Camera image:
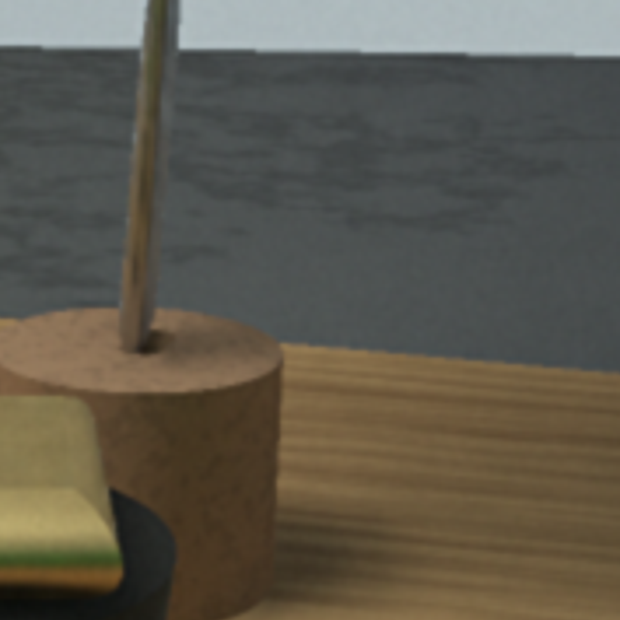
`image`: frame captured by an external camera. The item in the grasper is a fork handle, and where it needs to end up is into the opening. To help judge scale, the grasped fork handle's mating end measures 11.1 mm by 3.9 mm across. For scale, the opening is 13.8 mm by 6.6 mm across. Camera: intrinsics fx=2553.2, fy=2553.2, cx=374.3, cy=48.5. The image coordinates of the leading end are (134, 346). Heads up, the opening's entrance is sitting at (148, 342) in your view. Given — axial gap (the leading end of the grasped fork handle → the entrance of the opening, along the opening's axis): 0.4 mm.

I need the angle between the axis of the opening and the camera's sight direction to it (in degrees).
73
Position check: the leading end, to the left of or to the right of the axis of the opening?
Left
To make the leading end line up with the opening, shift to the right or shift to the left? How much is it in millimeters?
2 mm right
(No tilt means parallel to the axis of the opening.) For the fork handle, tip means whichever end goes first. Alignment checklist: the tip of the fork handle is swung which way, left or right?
left
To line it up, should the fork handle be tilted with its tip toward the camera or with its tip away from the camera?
Tilt it 5° with its tip toward the camera.
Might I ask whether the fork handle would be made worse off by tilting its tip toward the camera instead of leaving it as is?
No
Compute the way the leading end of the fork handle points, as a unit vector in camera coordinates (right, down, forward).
[-0.10, 0.96, 0.24]
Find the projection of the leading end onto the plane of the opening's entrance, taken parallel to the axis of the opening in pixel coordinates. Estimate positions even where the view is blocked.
(134, 349)
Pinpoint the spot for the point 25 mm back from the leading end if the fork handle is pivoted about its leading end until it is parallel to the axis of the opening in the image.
(140, 186)
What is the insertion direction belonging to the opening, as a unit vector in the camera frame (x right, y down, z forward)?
[-0.05, 0.98, 0.17]
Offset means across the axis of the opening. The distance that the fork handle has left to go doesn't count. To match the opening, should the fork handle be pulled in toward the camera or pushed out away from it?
Pushed out
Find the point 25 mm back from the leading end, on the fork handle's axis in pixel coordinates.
(147, 190)
